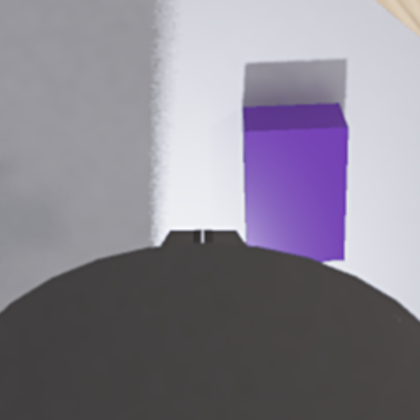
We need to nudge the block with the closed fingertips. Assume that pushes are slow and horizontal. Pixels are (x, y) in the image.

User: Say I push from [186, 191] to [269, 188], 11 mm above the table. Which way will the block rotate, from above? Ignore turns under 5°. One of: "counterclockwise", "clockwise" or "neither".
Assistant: neither

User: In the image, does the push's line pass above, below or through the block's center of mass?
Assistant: Through it

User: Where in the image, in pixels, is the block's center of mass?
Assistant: [293, 184]
